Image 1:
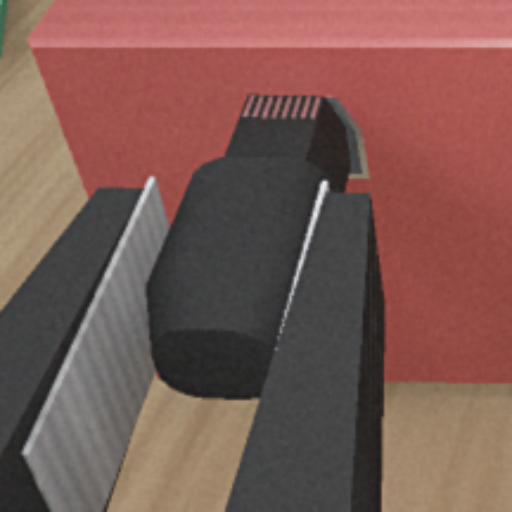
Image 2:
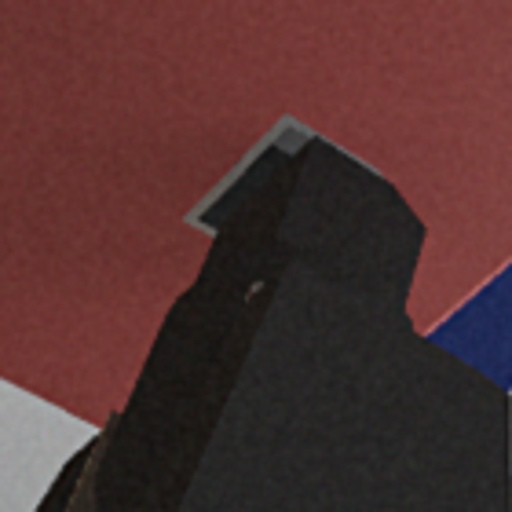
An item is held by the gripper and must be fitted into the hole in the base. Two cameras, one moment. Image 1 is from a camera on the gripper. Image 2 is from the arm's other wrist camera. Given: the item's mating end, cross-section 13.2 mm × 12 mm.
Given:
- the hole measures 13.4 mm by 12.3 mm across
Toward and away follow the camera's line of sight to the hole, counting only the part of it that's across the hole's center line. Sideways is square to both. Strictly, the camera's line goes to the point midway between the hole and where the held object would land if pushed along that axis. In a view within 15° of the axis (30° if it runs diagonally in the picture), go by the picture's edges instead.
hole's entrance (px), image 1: (302, 138)
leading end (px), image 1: (293, 130)
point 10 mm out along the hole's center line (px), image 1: (282, 202)
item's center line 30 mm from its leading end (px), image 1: (220, 354)
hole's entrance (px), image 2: (308, 212)
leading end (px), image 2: (331, 218)
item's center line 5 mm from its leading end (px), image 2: (314, 265)
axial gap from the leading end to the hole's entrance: 0.1 mm
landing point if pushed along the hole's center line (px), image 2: (331, 216)
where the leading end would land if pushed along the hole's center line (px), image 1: (293, 129)
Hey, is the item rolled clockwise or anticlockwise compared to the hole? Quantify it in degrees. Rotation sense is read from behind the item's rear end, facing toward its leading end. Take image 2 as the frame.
clockwise, 2°
